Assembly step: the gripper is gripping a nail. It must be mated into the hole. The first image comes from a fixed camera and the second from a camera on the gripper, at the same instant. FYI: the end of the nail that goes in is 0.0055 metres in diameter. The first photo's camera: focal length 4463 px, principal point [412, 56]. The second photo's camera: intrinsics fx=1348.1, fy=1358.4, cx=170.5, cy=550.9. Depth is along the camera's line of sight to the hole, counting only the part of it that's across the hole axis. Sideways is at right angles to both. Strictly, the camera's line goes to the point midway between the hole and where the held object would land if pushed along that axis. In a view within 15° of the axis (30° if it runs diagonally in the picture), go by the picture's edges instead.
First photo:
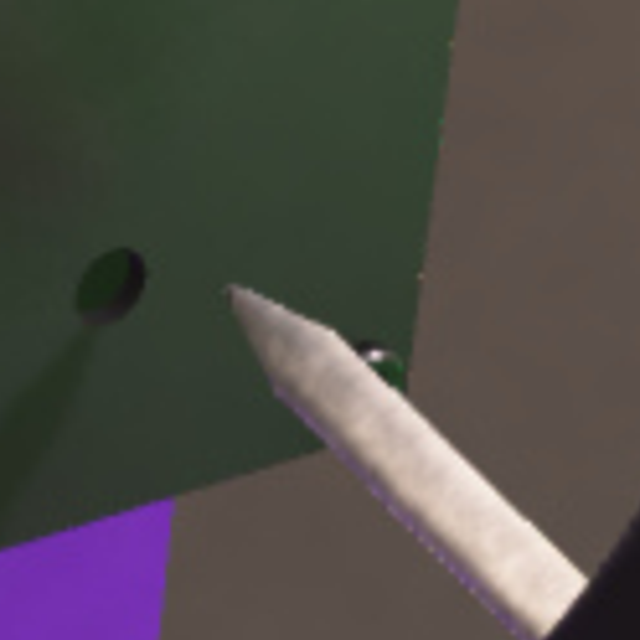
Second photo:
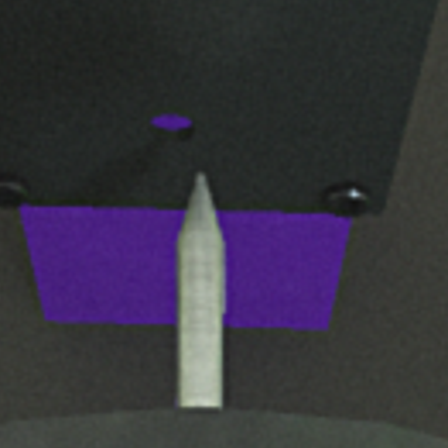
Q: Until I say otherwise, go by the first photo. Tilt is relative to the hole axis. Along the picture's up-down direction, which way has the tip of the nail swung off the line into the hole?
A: Upward
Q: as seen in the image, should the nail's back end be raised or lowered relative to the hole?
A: it should be raised.
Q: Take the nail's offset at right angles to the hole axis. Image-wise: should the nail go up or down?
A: Down
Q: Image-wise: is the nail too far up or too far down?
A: Too far up
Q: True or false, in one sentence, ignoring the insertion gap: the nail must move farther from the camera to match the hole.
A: False, it must not move farther from the camera.
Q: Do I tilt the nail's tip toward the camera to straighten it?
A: No.
